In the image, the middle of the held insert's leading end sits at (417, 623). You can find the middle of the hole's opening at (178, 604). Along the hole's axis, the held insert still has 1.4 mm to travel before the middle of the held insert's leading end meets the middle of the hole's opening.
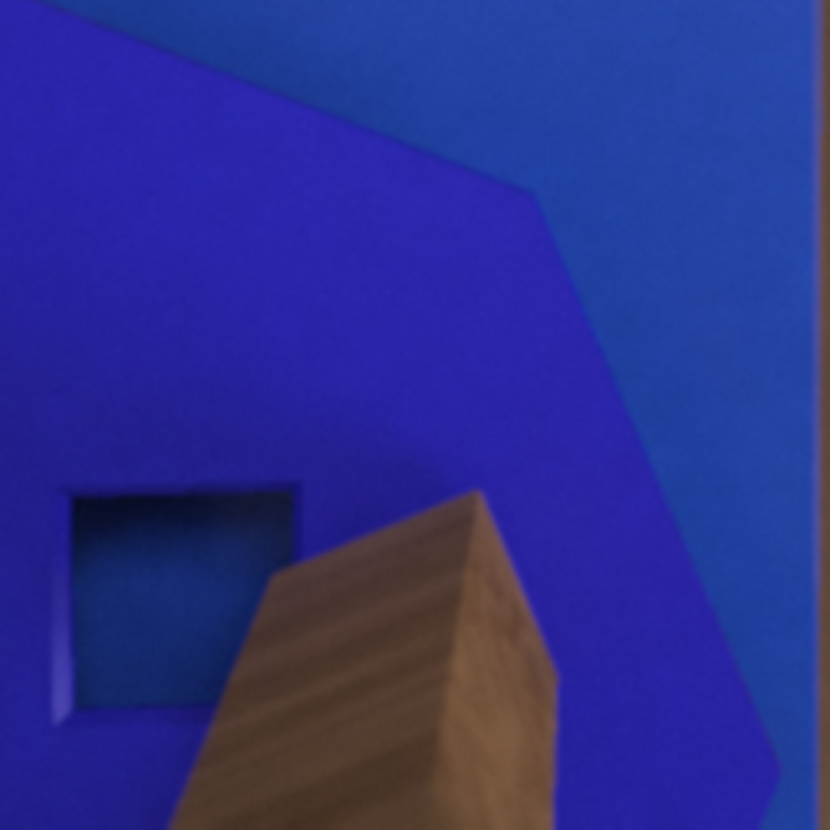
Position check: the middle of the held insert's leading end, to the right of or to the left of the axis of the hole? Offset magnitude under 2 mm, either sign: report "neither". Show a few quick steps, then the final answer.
Leading end at (417, 623), hole at (178, 604)
Gap along the axis ≈ 1.4 mm
Pushed straight in, it lands at (421, 617)
Its miss has a component of 243.1 px to the right
Scale that way ≈ 15.1 px/mm
Offset = 243.1 / 15.1 = 16.1 mm
=> right

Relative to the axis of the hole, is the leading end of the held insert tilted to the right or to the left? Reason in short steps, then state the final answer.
Leading end at (417, 623)
30 mm back along its center line: (381, 796)
If it were straight, that would be at (310, 785)
The difference has a component of 70.0 px to the right
At about 18.39 px/mm, that's 70.0 / 18.39 = 3.8 mm
Its back end leans asin(3.8 / 30) = 7° that way, so its leading end points to the left
=> left

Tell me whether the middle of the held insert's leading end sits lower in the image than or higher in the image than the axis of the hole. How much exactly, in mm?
lower, 1.4 mm

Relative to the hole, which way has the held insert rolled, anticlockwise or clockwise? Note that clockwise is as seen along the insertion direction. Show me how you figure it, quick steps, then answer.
Across its leading end, its midline runs from (321, 664) to (512, 583)
Matched to the hole, that would run from (314, 630) to (519, 616)
So it's rolled about 21° anticlockwise
=> anticlockwise

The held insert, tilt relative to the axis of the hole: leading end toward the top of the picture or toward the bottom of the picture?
up
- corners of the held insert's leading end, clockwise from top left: (283, 576), (475, 495), (548, 669), (359, 752)
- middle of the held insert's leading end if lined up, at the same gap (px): (172, 609)
